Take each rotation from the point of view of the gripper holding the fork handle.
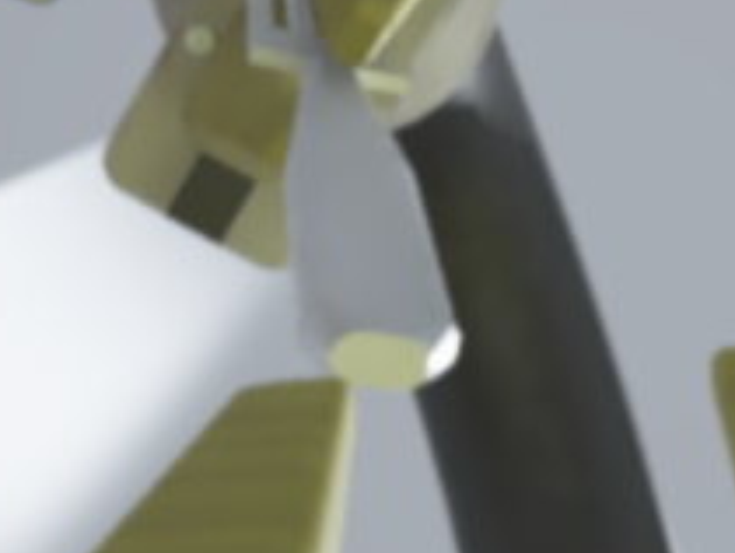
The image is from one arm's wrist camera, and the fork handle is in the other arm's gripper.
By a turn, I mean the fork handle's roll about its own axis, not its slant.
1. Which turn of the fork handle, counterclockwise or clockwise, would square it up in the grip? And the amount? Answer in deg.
18° counterclockwise
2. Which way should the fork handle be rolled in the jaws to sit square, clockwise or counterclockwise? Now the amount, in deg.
18° counterclockwise
